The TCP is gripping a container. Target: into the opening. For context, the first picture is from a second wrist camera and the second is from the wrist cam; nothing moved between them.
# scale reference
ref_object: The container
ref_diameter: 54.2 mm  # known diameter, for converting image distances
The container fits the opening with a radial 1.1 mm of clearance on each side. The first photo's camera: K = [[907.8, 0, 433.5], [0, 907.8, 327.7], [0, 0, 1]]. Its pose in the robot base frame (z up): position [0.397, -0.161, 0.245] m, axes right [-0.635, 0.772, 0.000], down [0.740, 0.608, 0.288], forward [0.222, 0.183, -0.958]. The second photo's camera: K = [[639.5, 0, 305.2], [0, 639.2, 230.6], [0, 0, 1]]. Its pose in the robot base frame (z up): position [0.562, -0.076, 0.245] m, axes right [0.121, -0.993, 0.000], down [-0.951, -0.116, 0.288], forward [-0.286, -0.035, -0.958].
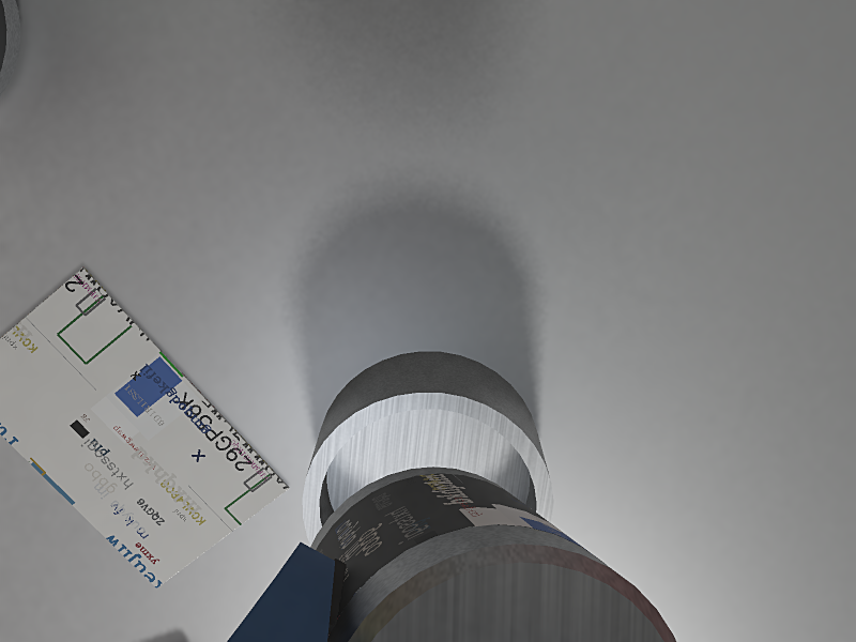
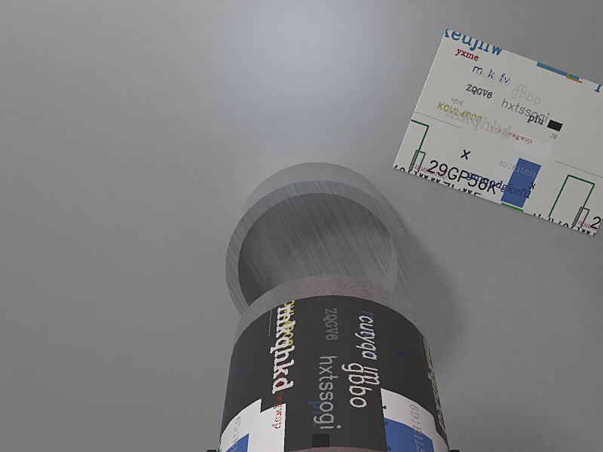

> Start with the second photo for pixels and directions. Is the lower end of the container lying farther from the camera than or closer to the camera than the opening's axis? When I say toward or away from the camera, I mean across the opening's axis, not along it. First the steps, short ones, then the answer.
The second photo: leading end at [329, 343], opening at [317, 270]
The first photo: leading end at [428, 595], opening at [428, 510]
Let g be the gap along the axis, d the offset away from the second photo's camera, and s the offset to the right in the second photo
s ≈ 2.3 mm
In the second photo it looks 20.9 mm out along the axis: 0.35 g + 0.94 d - 0.01 s = 20.9
In the first photo it looks 17.3 mm out along the axis: 0.47 g - 0.78 d - 0.41 s = 17.3
Solving: g = 46.8 mm, d = 4.8 mm
Answer: Farther

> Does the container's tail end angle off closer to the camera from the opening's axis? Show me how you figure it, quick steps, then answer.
If it were straight, the container would be seen about 27° from end-on
It's seen about 46° from end-on
Its tail end leans 46 - 27 = 19° farther from the camera, so its leading end points closer to the camera
Answer: No

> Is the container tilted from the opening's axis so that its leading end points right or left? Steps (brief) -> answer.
Leading end at [329, 343]
30 mm back along its center line: [332, 432]
If it were straight, that would be at [334, 400]
The difference has a component of 4.0 px left
At about 4.13 px/mm, that's 4.0 / 4.13 = 1.0 mm
Its tail end leans asin(1.0 / 30) = 2° that way, so its leading end points right
Answer: Right

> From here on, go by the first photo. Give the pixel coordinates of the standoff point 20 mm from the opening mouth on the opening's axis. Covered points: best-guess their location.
[427, 550]

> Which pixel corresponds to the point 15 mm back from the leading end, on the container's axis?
[441, 619]

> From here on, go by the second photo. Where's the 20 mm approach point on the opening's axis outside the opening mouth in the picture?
[318, 292]

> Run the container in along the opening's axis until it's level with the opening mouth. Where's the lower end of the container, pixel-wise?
[325, 283]

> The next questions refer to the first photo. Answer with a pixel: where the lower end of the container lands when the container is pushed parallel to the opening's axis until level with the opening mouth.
[429, 491]
